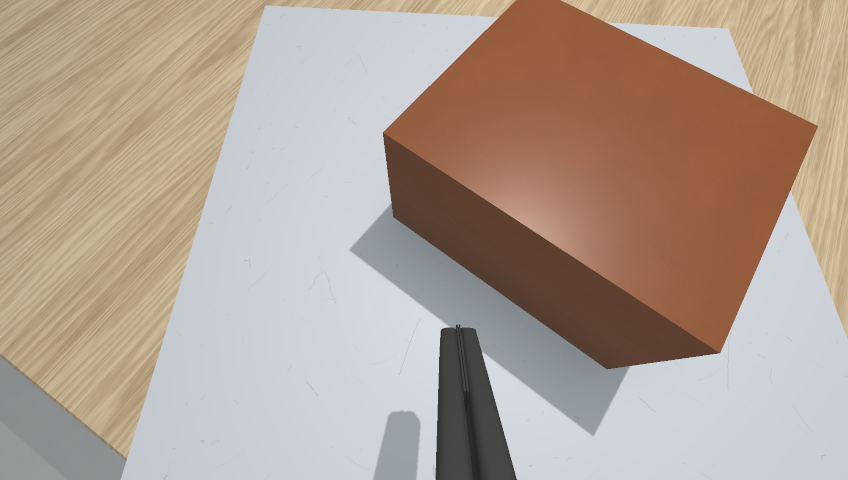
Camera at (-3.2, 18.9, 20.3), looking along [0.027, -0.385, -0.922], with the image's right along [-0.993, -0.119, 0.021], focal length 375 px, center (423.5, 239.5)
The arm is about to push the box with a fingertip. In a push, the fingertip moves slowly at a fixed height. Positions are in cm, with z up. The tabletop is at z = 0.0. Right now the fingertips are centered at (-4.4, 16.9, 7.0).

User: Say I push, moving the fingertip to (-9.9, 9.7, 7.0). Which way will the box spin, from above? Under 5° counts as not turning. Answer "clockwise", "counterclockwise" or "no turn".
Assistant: counterclockwise

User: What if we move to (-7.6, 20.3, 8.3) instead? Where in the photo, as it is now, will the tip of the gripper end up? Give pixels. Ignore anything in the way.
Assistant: (563, 468)

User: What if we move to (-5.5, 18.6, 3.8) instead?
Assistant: (470, 394)

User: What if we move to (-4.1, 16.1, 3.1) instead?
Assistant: (441, 331)
